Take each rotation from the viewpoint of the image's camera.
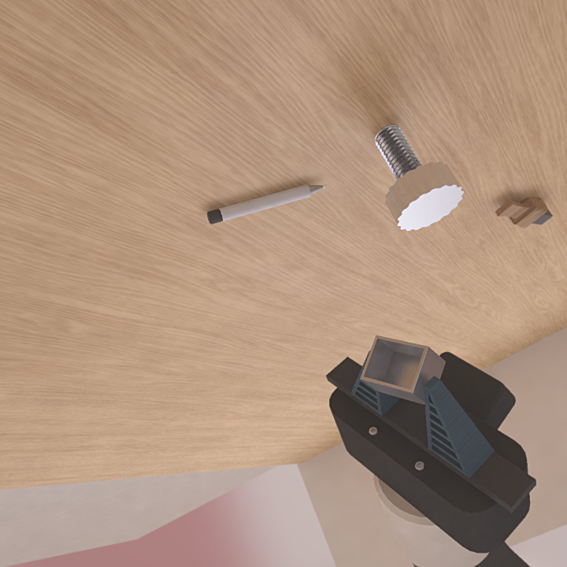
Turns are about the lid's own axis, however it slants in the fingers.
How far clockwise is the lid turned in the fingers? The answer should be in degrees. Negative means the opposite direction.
-16
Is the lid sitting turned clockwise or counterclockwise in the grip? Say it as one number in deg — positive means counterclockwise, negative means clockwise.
16
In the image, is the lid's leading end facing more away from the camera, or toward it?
Toward
